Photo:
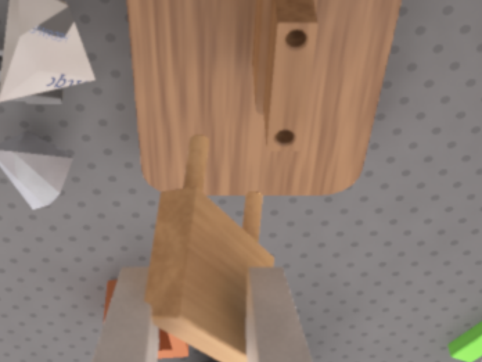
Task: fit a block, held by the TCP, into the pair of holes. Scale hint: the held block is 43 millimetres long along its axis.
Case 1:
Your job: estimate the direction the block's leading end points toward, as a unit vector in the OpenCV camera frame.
[0.12, -0.92, 0.38]
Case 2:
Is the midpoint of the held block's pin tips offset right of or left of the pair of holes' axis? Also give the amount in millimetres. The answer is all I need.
Left, 15 mm
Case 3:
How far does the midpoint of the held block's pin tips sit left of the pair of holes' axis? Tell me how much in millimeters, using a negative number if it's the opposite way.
15
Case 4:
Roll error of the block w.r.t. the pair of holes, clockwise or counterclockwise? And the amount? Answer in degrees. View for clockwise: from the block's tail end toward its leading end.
Counterclockwise, 27.7°
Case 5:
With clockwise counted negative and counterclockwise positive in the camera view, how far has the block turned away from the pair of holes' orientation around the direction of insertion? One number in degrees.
+27.7°
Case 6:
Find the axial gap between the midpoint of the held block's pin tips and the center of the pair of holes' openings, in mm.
12 mm
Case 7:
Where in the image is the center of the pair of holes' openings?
(290,92)
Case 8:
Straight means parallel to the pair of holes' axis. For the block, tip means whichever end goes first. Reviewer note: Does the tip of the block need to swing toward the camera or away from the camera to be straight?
The tip needs to swing 17.1° away from the camera.
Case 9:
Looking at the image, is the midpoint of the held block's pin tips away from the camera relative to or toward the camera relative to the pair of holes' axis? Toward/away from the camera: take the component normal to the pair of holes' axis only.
Away
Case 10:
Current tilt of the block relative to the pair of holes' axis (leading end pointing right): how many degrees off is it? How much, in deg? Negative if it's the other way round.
8.6
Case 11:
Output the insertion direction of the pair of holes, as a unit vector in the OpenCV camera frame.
[0.00, -0.76, 0.64]
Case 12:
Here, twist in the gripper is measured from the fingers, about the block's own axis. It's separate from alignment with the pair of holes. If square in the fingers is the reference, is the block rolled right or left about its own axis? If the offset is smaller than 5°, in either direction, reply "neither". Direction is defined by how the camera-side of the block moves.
Left
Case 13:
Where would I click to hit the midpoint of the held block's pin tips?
(228,167)
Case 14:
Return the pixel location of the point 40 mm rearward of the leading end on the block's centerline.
(209,334)
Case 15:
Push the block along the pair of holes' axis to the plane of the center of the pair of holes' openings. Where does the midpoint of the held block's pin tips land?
(227,133)
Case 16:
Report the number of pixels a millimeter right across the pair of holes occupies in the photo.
4.4
